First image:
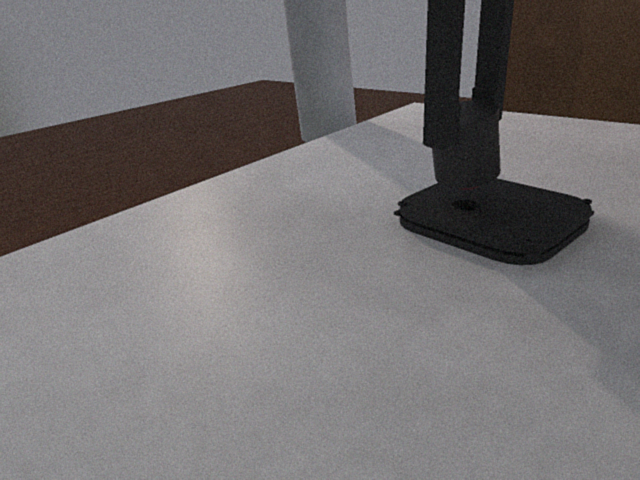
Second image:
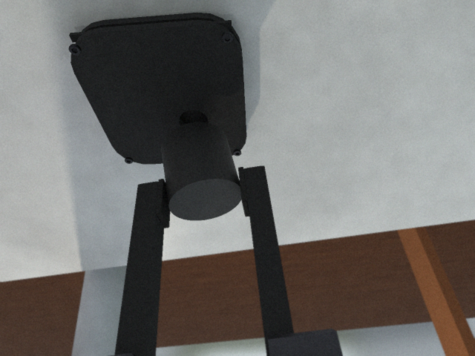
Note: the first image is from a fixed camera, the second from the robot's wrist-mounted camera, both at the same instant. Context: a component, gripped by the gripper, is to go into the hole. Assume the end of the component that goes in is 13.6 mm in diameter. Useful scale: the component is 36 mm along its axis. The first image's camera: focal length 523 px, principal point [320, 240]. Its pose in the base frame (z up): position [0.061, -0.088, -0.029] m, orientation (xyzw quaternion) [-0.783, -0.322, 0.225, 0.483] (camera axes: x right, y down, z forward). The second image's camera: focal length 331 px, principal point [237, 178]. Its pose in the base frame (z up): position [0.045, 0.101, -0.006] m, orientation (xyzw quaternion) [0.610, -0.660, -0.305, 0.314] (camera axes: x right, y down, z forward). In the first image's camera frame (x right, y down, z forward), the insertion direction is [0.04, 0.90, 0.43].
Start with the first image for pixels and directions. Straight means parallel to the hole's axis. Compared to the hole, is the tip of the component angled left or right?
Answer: Right.

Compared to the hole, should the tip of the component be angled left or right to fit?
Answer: Left.

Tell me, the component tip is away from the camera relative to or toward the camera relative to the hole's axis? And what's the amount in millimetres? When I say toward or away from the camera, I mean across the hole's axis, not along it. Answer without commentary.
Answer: 0.1 mm away

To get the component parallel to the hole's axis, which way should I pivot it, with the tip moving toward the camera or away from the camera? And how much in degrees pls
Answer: 8 degrees toward

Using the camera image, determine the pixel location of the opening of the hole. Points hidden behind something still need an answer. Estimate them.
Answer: [466, 205]

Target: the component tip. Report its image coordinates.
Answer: [468, 184]

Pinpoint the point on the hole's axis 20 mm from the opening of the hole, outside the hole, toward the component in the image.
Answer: [469, 165]

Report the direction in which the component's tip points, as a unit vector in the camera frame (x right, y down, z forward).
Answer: [0.21, 0.84, 0.50]

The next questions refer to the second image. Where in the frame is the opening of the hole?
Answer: [193, 121]

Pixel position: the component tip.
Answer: [192, 137]

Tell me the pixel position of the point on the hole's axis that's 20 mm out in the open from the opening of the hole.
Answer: [192, 152]

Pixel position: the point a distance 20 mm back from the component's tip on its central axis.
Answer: [200, 170]

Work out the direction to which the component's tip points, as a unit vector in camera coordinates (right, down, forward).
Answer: [-0.23, -0.79, 0.56]

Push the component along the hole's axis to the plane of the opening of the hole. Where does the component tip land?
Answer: [193, 121]

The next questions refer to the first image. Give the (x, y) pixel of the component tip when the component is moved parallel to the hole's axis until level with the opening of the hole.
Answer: [466, 205]
